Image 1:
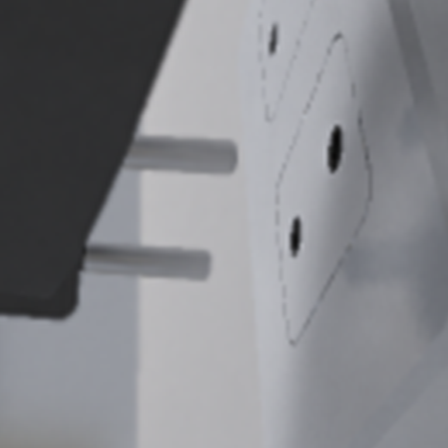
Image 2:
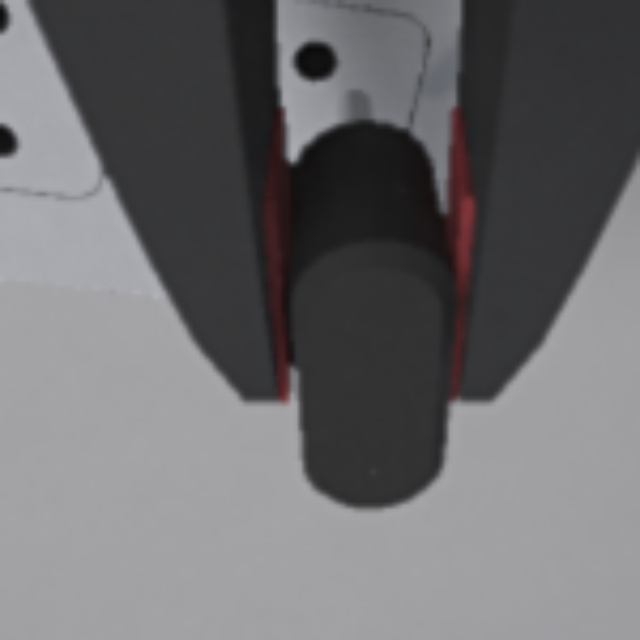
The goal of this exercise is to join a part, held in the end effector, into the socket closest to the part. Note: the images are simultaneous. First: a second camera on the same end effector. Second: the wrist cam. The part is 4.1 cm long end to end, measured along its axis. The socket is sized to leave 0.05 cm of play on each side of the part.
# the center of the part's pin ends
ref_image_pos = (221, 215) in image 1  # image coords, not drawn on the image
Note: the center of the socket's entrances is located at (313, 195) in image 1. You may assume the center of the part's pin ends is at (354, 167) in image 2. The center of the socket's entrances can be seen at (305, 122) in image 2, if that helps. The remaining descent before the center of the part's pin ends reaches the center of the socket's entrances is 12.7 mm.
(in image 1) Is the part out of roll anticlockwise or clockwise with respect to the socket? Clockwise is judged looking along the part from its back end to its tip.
Anticlockwise

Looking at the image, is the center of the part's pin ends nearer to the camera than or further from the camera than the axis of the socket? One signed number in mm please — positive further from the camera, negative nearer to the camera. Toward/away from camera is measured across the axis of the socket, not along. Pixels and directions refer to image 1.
-5.6

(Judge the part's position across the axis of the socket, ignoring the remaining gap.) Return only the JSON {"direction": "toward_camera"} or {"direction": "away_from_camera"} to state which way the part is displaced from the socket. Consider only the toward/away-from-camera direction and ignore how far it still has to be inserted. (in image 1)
{"direction": "toward_camera"}
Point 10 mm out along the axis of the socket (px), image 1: (237, 188)
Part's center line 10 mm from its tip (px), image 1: (143, 209)
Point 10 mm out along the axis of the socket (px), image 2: (304, 163)
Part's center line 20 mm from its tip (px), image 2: (363, 268)
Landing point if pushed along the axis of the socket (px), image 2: (353, 115)
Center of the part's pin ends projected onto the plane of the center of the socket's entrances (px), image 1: (323, 224)
